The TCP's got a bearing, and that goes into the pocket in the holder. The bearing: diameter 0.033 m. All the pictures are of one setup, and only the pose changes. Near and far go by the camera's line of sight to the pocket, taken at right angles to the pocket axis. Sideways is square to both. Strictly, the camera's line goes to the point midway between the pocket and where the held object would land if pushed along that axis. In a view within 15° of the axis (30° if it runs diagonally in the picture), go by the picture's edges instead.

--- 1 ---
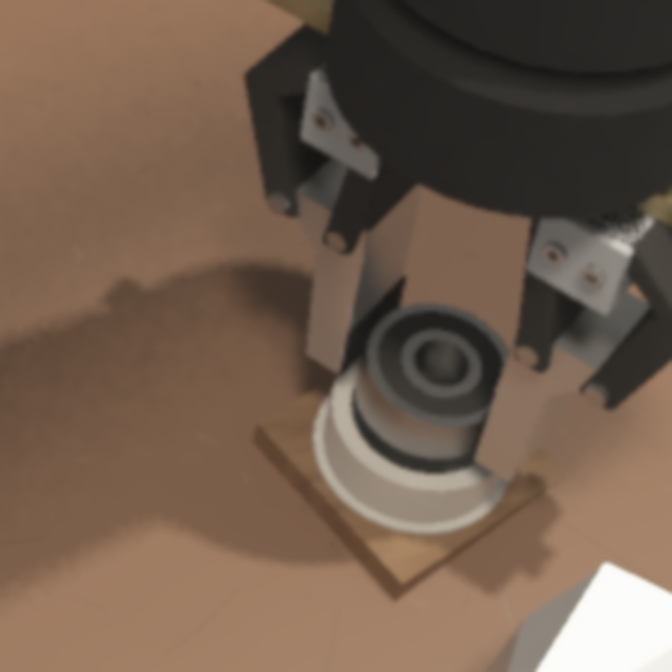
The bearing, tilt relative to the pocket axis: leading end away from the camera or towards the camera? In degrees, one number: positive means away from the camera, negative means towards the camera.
1
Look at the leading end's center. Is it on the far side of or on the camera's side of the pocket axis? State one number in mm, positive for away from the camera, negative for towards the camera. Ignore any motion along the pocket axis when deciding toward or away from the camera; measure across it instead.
2.2

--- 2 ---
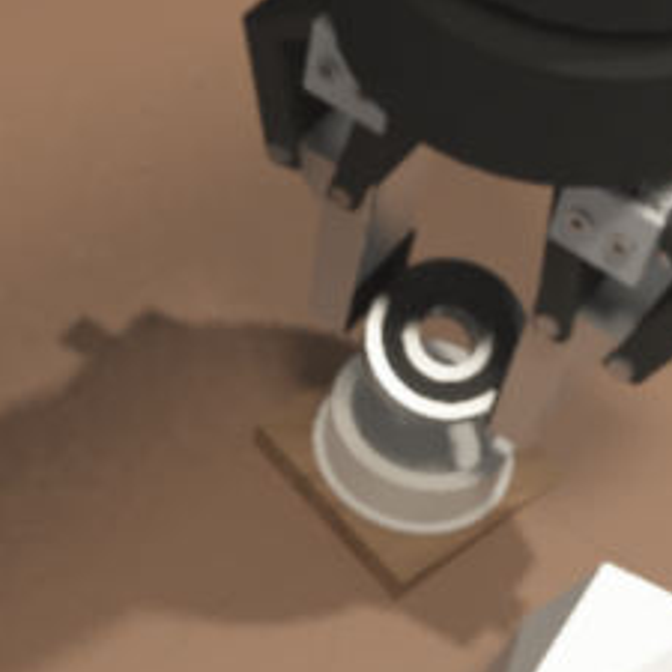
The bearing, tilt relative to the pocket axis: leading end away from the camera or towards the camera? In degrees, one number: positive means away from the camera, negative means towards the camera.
28
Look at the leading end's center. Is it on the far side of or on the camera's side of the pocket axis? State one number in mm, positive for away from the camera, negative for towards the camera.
-4.1

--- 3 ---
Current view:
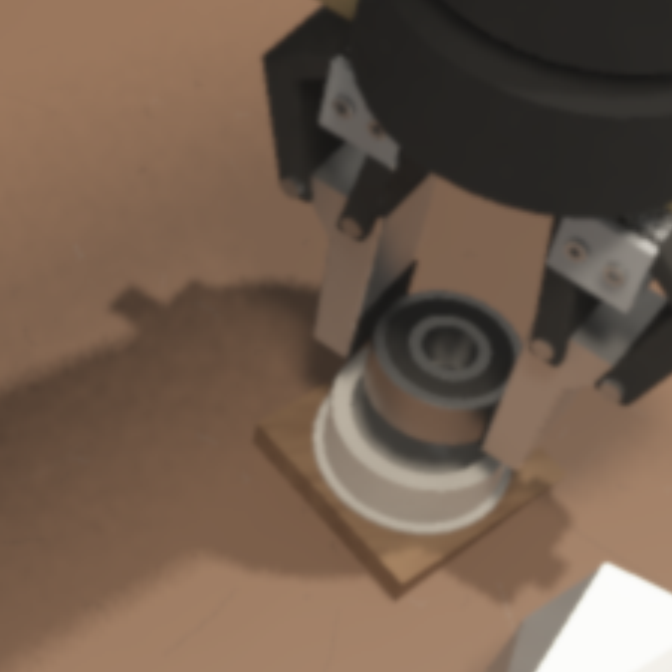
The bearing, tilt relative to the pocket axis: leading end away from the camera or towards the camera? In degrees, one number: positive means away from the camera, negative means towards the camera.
-2
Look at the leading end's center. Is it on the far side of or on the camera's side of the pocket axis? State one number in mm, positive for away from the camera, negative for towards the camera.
2.2

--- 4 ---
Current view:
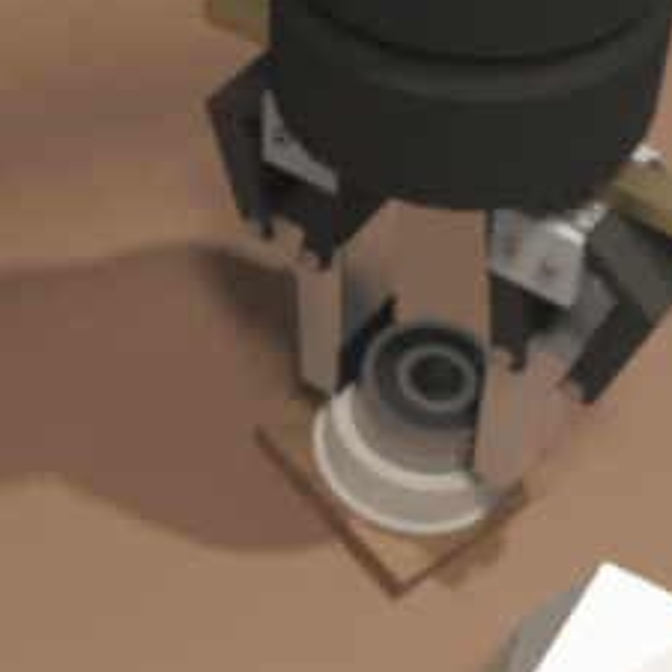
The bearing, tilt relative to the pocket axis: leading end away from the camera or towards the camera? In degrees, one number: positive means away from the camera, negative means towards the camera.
1
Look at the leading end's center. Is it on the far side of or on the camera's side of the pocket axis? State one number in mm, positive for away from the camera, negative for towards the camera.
0.0

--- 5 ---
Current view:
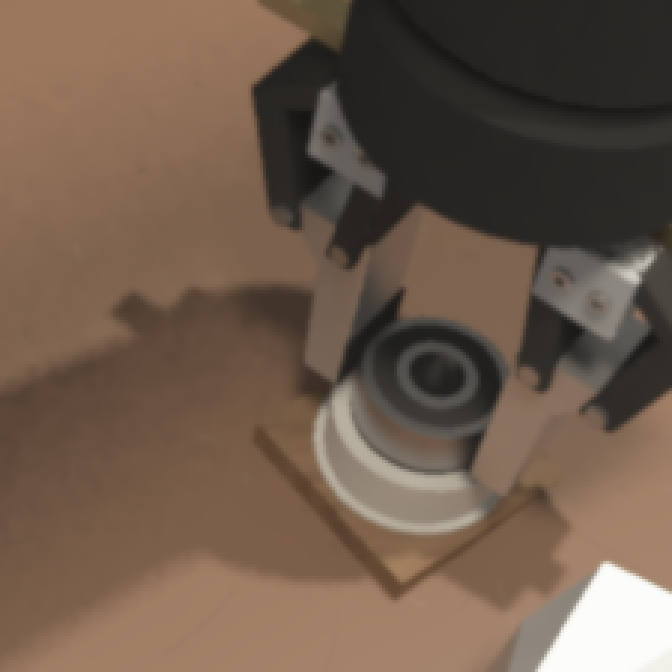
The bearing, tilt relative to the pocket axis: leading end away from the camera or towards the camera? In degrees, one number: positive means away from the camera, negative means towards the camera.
0
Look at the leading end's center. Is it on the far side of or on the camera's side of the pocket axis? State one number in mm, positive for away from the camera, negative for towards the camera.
0.0

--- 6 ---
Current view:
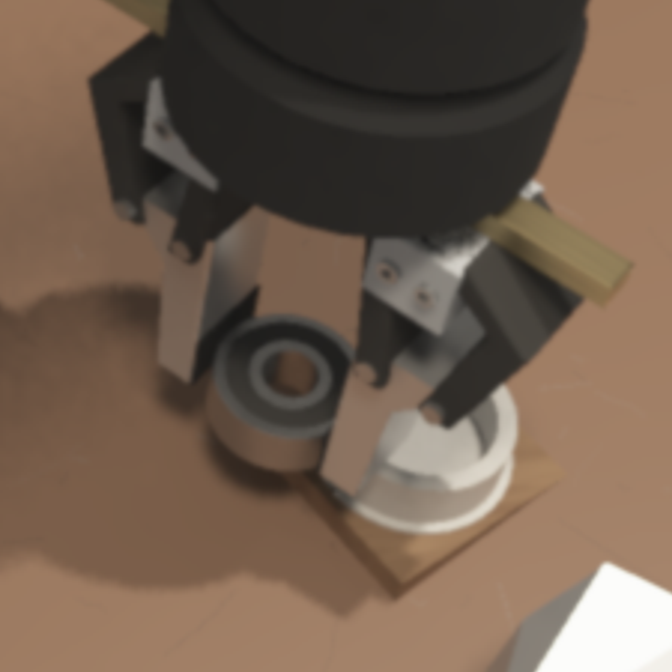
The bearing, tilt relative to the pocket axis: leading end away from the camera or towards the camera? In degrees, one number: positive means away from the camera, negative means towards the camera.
1
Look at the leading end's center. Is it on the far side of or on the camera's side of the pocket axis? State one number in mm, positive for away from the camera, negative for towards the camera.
-10.7

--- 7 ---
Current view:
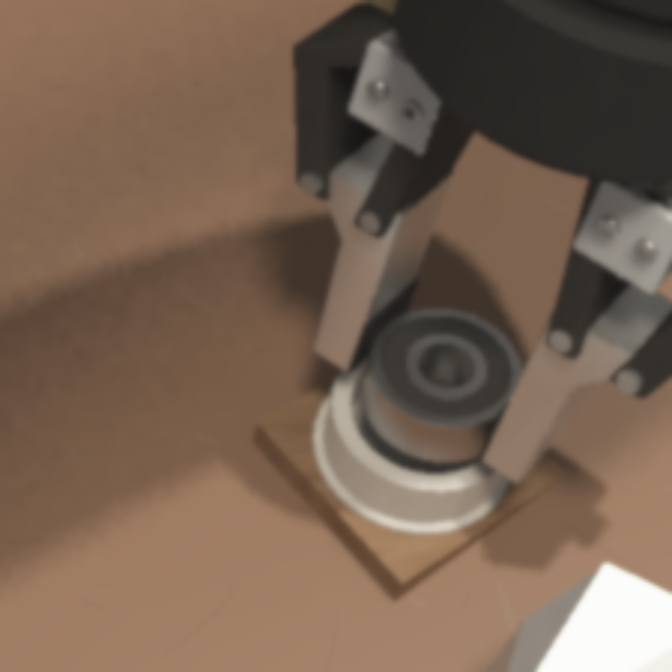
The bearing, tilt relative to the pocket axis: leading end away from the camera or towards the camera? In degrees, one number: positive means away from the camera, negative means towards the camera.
-1
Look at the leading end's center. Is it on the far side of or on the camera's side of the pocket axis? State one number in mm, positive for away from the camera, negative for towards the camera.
0.9

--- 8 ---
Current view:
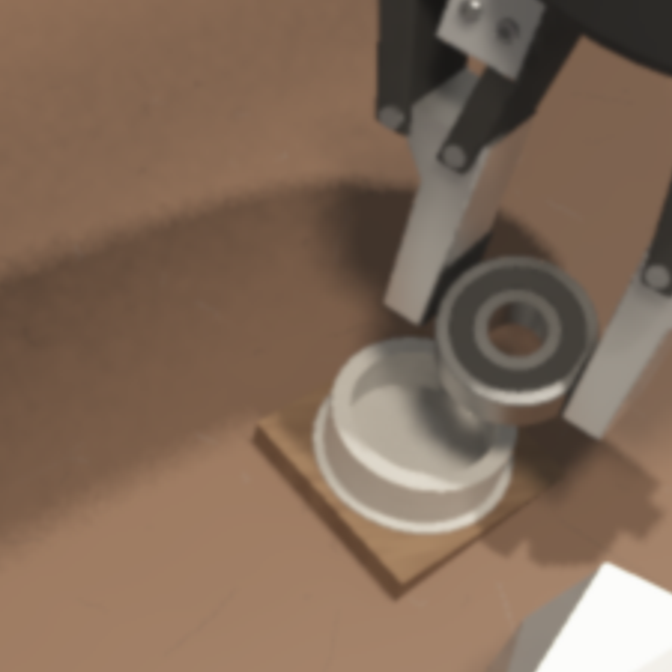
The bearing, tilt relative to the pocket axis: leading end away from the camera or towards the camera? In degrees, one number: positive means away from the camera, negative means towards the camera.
19
